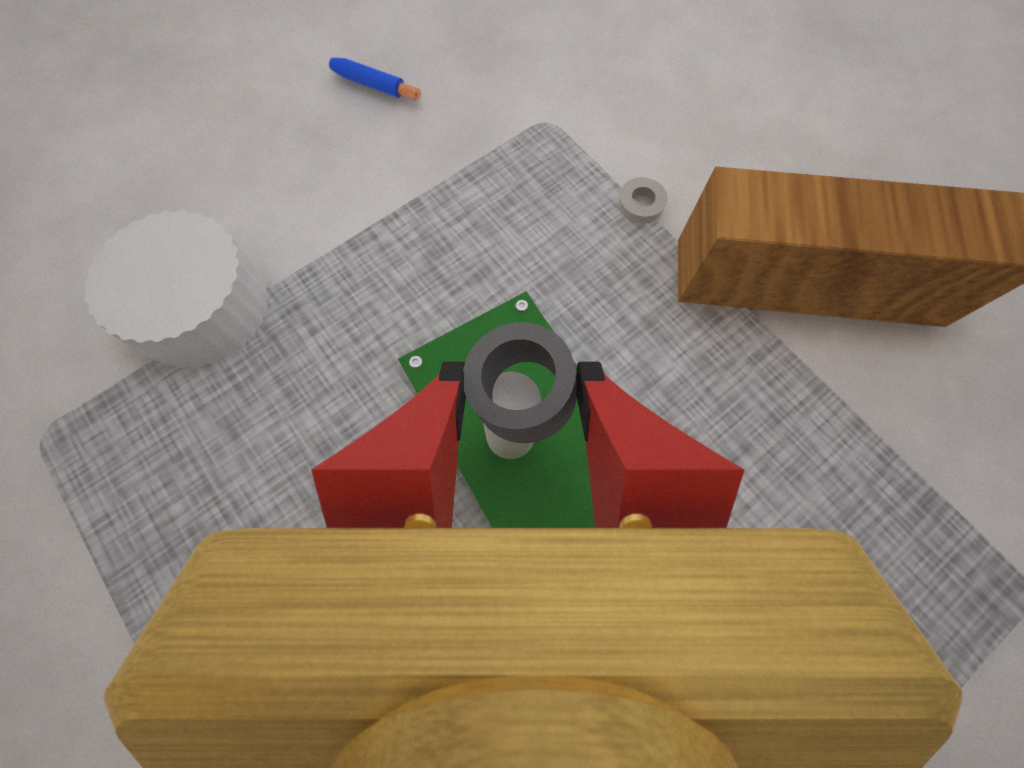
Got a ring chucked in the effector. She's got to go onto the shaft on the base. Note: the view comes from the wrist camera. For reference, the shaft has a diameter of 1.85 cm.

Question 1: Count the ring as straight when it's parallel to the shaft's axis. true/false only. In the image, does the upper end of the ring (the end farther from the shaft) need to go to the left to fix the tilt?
false

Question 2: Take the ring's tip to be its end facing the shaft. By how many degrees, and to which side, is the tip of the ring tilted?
8.4° to the right

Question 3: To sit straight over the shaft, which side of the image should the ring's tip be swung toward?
Left

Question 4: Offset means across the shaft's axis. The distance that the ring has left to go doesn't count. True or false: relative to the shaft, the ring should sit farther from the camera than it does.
True

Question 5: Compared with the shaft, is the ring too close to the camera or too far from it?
Too close

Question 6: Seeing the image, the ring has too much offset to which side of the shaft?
The right

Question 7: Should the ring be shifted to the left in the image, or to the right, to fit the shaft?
It should be shifted to the left.

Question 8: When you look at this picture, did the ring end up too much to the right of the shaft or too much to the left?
right
